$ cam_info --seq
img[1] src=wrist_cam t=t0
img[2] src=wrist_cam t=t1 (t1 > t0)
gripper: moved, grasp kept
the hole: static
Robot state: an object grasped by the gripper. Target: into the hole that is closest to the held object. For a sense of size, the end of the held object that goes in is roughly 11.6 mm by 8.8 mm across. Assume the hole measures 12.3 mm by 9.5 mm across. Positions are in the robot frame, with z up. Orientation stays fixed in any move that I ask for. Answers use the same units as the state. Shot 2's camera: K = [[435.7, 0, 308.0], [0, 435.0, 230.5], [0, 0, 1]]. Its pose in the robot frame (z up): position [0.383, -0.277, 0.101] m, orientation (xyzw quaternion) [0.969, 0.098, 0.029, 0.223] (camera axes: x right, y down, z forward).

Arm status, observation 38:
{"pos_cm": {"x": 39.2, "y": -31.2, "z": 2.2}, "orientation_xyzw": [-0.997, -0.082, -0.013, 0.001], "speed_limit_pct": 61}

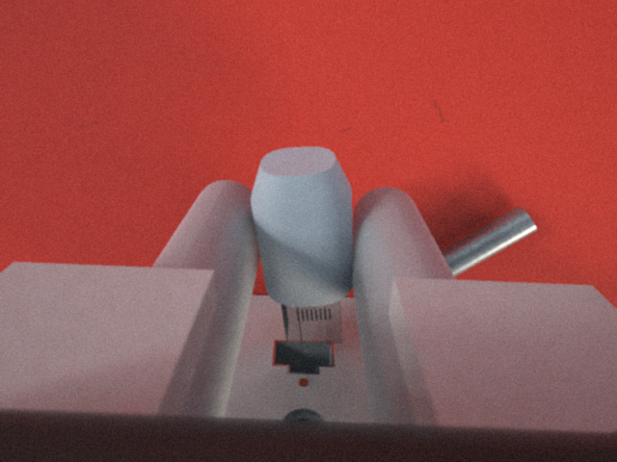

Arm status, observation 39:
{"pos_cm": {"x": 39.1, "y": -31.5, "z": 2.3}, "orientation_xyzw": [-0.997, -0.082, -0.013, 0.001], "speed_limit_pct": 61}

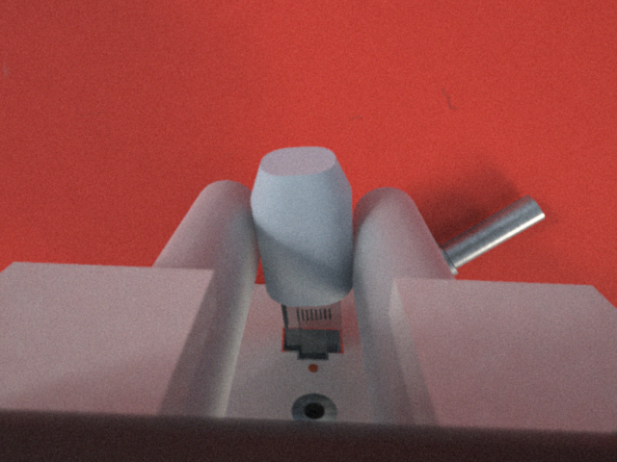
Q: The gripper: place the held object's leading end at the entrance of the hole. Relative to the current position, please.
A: {"x": 0.0, "y": -0.1, "z": 0.1}

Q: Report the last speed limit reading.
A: 61%
